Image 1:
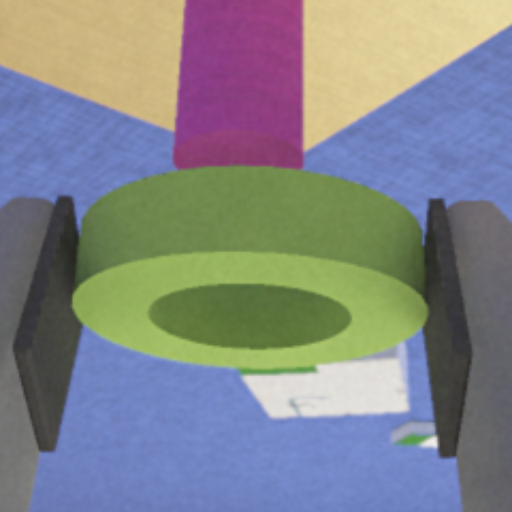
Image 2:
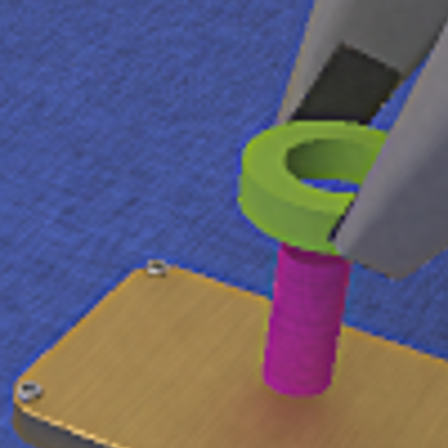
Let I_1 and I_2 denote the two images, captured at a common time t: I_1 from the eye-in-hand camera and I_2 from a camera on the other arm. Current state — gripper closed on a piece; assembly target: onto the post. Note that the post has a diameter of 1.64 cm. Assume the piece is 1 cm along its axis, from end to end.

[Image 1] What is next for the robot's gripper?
It's lined up and straight, so slide it straight on.
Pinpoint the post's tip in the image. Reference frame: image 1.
[238, 162]
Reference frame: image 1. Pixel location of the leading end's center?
[251, 242]
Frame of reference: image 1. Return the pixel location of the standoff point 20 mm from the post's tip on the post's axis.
[233, 313]
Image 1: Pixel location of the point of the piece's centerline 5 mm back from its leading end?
[250, 281]
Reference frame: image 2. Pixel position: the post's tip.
[317, 246]
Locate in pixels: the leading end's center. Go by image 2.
[332, 205]
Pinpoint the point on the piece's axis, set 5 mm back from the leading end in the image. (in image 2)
[335, 184]
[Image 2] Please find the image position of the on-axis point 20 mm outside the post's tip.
[329, 165]
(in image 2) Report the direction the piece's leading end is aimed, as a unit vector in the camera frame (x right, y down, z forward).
[-0.06, 0.77, 0.63]
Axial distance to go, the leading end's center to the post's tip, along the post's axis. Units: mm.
11 mm
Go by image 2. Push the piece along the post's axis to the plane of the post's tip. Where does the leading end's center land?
[324, 250]
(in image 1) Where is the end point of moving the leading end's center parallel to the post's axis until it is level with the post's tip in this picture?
[253, 157]
